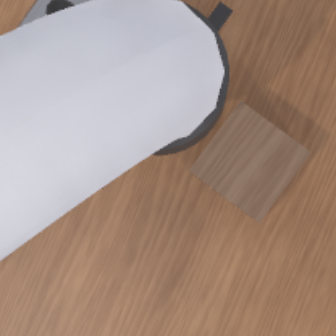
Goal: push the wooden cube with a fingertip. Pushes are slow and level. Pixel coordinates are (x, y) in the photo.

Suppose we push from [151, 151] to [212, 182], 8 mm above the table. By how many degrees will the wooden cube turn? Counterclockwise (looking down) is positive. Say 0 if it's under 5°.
15
